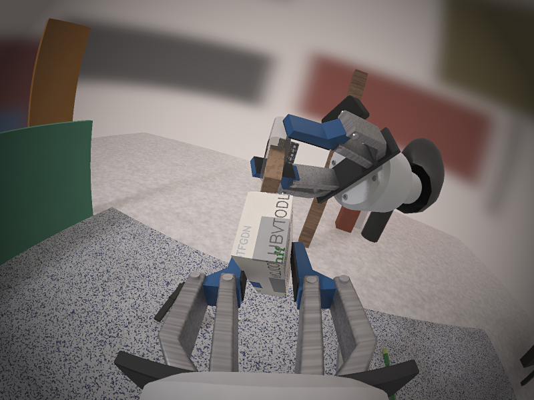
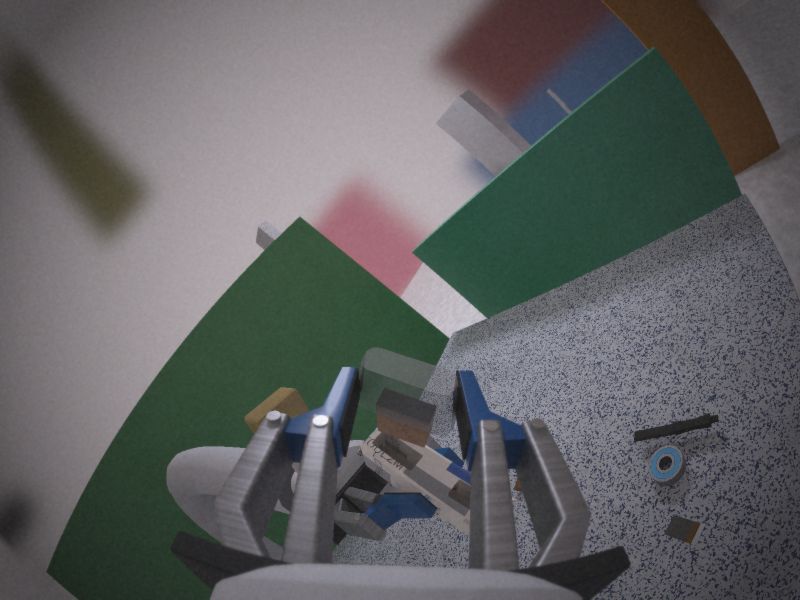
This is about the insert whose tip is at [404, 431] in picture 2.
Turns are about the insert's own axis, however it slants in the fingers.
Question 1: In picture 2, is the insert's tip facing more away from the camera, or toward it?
away

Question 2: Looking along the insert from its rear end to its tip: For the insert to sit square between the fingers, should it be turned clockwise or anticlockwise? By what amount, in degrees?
anticlockwise, 20.2°

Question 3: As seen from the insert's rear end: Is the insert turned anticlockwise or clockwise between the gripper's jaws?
clockwise
